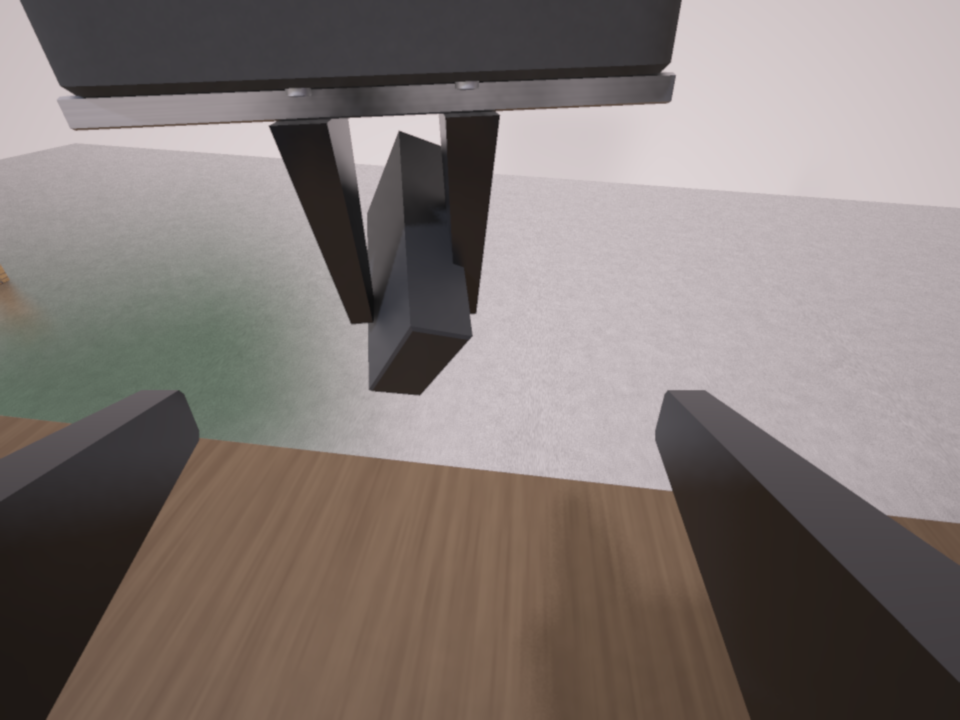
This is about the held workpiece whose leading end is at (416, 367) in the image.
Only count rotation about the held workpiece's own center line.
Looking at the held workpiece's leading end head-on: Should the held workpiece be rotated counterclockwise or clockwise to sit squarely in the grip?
counterclockwise
